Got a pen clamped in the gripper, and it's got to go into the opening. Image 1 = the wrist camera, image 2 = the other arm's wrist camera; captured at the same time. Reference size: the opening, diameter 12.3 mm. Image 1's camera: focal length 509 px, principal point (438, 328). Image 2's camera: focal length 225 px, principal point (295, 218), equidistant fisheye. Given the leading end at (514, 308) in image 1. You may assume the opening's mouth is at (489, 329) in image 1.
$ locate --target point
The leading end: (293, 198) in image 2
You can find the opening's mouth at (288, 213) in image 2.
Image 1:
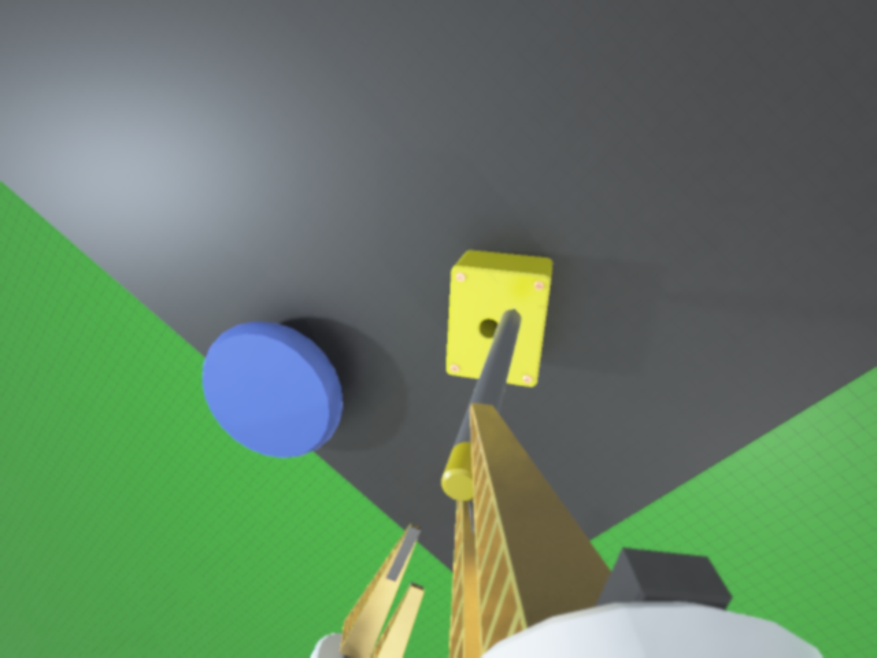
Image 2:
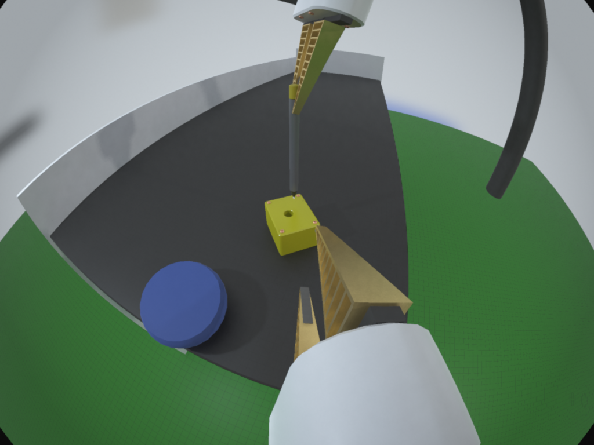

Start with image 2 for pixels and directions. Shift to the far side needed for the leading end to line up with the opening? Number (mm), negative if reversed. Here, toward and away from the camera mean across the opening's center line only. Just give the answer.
-20
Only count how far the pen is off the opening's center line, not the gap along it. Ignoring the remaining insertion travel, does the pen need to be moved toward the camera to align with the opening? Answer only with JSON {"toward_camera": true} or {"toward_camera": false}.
{"toward_camera": true}
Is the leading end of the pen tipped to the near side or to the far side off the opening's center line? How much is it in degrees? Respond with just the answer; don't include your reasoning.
0°
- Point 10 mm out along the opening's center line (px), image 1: (486, 335)
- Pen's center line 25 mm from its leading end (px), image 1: (509, 325)
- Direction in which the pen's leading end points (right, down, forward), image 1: [0.24, -0.37, 0.90]
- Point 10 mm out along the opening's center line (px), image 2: (288, 207)
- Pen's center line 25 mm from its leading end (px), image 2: (294, 183)
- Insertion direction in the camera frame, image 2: [-0.01, 0.72, 0.70]
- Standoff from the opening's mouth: 7 mm
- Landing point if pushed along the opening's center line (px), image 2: (293, 203)
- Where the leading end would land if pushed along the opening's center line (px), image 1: (516, 304)
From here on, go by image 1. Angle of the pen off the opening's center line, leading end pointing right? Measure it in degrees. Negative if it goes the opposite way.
0
